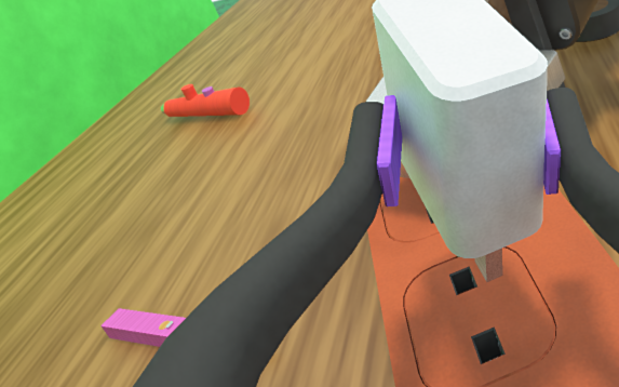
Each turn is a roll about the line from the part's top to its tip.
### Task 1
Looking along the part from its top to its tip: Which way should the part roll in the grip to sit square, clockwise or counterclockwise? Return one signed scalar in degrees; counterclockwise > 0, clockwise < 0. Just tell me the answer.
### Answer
-22
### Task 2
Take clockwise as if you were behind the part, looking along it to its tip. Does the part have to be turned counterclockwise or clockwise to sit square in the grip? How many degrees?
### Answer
22 deg clockwise
